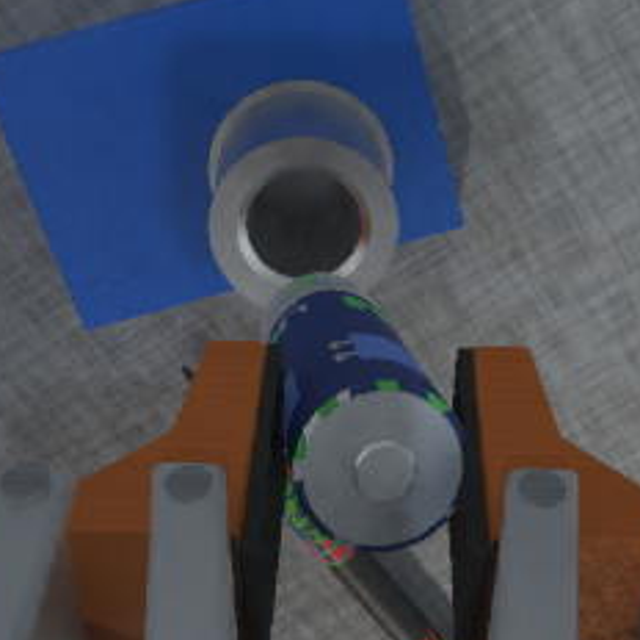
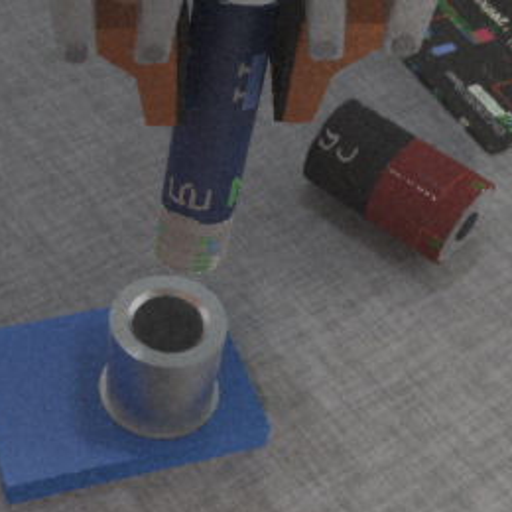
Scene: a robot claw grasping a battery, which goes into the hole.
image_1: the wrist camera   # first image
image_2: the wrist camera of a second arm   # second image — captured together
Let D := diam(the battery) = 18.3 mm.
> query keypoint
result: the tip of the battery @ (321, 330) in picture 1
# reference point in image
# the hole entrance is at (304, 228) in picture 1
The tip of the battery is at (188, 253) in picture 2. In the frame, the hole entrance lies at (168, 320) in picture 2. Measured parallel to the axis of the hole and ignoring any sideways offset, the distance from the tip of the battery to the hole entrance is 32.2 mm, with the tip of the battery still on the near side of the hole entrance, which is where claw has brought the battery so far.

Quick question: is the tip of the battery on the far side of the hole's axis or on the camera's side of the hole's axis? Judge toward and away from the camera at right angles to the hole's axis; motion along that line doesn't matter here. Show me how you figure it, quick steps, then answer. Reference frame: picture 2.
Picture 2: tip at (188, 253), hole at (168, 320)
Picture 1: tip at (321, 330), hole at (304, 228)
Let g be the gap along the axis, d the offset away from picture 2's camera, and s the offset to the right in picture 2
s ≈ 2.8 mm
In picture 2 it looks 17.2 mm out along the axis: 0.64 g + 0.77 d - 0.01 s = 17.2
In picture 1 it looks 15.8 mm out along the axis: 0.35 g - 0.92 d + 0.17 s = 15.8
Solving: g = 32.2 mm, d = -4.4 mm
=> Camera's side

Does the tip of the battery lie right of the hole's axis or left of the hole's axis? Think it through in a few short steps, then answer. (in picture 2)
Tip at (188, 253), hole at (168, 320)
Gap along the axis ≈ 32.2 mm
Pushed straight in, it lands at (176, 333)
Its miss has a component of 9.7 px right
Scale that way ≈ 3.51 px/mm
Offset = 9.7 / 3.51 = 2.8 mm
=> Right

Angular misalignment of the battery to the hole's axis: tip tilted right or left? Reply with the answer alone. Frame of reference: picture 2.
Left

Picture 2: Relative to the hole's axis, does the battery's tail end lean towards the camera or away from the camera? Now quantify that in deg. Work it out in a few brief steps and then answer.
If it were straight, the battery would be seen about 44° from end-on
It's seen about 57° from end-on
Its tail end leans 57 - 44 = 13° away from the camera, so its tip points towards the camera
=> Away, 13 degrees

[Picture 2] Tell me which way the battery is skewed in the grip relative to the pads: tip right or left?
Left

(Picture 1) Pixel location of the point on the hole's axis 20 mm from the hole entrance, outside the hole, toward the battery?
(306, 271)

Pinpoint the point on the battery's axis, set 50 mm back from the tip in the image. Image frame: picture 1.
(363, 425)

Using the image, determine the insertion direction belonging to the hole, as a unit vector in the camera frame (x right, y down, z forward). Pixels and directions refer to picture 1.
[-0.11, -0.40, 0.91]

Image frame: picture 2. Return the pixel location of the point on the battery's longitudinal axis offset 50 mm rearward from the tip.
(225, 60)

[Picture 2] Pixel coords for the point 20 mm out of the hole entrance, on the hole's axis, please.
(175, 272)

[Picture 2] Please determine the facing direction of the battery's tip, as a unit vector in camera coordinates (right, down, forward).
[-0.13, 0.69, 0.72]

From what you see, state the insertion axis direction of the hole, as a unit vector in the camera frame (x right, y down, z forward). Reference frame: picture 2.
[-0.06, 0.51, 0.86]

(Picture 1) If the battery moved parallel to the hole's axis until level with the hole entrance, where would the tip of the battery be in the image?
(316, 253)

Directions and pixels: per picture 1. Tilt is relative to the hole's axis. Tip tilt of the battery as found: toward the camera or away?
As found, the tip is tilted 13° away from the camera.

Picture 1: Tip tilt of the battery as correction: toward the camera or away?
As correction, the tip should be tilted 13° toward the camera.
